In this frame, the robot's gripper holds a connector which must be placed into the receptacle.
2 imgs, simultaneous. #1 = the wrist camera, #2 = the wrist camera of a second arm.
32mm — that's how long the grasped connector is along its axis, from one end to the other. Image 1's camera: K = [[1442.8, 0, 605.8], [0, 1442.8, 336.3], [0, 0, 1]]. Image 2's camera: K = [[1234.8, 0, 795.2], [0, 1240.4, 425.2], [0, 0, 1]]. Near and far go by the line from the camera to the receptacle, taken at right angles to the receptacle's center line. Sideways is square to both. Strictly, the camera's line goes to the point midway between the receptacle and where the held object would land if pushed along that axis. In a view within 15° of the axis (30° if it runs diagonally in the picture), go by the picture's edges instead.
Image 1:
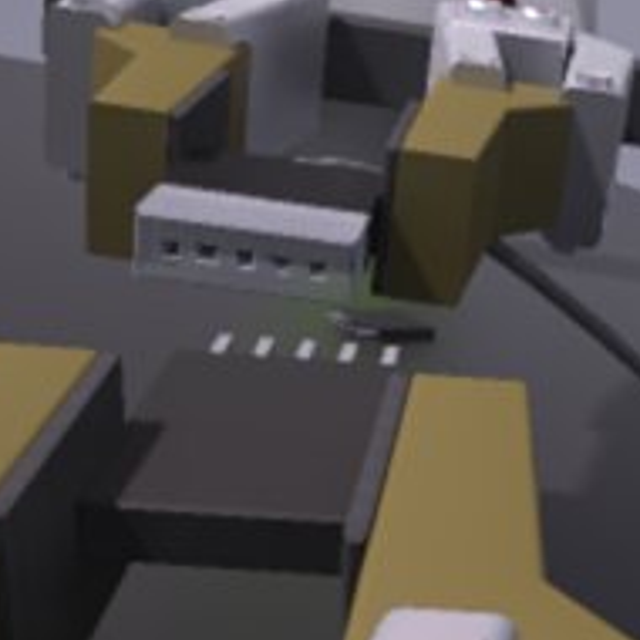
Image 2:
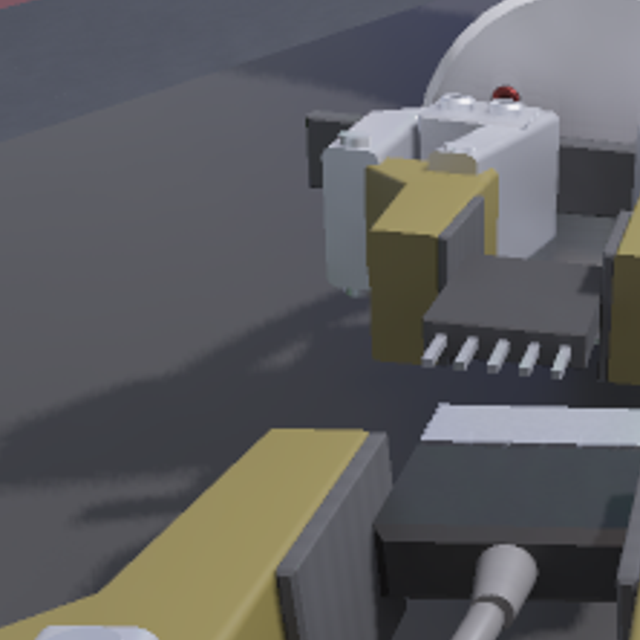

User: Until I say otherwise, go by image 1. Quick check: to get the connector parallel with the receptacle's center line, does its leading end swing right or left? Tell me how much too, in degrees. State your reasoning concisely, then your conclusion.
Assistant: Leading end at (309,346)
30 mm back along its center line: (228,524)
If it were straight, that would be at (228,524)
The difference has a component of 0.0 px right
At about 15.44 px/mm, that's 0.0 / 15.44 = 0.0 mm
Its back end leans asin(0.0 / 30) = 0° that way
=> 0 deg
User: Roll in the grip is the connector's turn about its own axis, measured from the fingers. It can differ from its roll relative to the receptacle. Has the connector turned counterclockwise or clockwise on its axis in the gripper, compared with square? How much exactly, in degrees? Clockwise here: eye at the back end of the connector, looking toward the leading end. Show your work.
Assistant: Across its leading end, its midline runs from (220,340) to (398,353)
Square in the fingers, that would run from (220,340) to (398,353)
So it's rolled about 0°
=> 0 deg
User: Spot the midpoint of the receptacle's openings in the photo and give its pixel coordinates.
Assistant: (244,259)
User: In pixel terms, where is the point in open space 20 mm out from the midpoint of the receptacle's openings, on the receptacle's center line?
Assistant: (190,340)
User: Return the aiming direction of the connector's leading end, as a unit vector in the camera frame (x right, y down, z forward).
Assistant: [-0.01, -0.38, 0.92]
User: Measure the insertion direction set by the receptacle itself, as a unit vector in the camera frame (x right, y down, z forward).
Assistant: [-0.01, -0.38, 0.92]
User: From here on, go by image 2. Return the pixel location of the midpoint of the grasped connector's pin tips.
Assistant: (491,369)
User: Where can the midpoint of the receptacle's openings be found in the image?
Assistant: (553,438)
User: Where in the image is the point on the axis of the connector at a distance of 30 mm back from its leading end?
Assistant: (537,280)
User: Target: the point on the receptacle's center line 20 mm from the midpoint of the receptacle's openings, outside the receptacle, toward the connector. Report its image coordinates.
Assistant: (581,359)
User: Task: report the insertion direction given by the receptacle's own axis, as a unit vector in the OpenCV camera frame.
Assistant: [0.02, 0.43, -0.90]
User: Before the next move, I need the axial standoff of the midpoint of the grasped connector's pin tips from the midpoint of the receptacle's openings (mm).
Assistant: 17.3 mm
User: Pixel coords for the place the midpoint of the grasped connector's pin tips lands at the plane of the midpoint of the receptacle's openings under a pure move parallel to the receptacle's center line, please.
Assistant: (456,438)
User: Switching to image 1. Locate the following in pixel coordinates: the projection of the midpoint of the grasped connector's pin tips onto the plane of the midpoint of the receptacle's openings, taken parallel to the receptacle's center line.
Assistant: (341,276)
